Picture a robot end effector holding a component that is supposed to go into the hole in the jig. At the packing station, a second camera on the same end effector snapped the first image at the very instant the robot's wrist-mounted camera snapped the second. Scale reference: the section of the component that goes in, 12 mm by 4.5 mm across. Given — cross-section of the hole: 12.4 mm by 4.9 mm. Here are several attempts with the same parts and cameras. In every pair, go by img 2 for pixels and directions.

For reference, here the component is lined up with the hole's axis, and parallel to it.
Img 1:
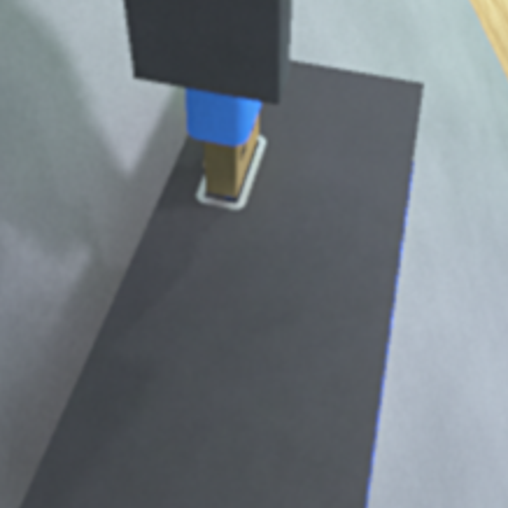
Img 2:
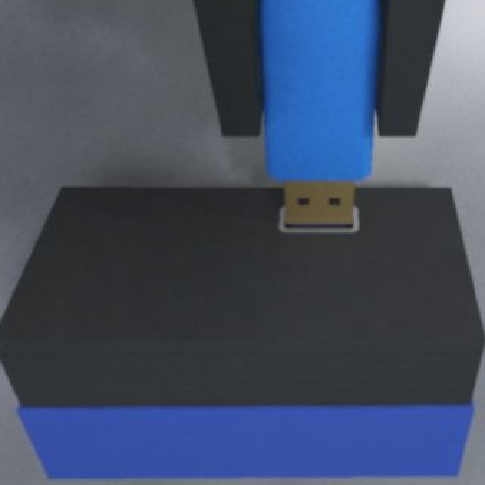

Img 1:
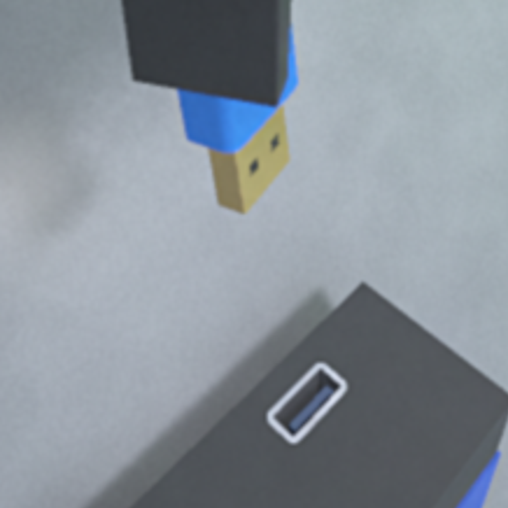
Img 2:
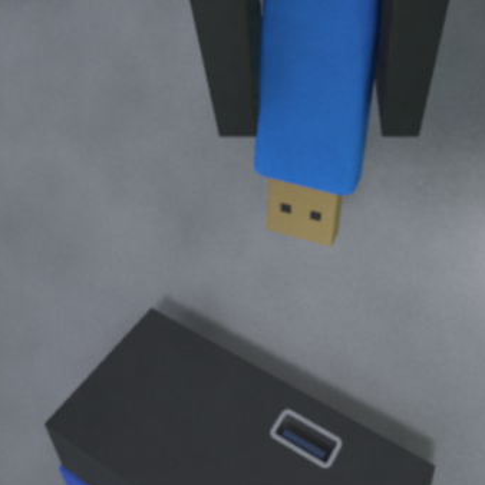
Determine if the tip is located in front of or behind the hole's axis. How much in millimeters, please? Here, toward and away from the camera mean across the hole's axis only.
Behind, 10 mm
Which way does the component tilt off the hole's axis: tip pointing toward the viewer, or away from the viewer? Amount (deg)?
Toward, 9°
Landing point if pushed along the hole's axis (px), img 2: (305, 392)
